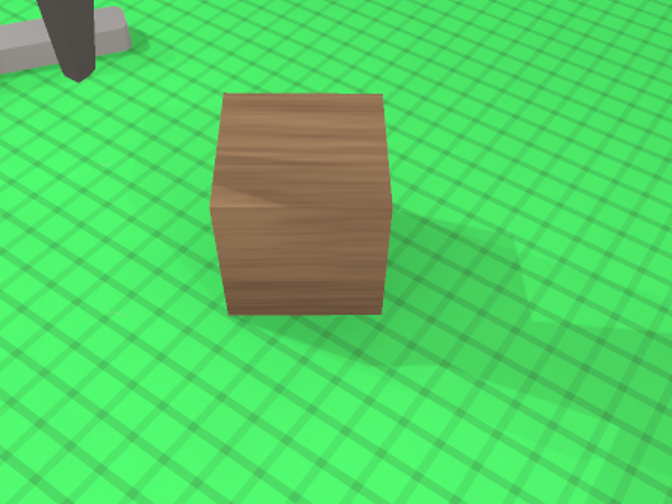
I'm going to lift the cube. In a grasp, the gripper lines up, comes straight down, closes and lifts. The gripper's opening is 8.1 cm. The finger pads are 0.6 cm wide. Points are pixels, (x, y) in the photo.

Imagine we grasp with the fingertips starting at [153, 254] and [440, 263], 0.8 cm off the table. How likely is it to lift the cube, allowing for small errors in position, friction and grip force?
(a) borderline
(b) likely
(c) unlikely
b
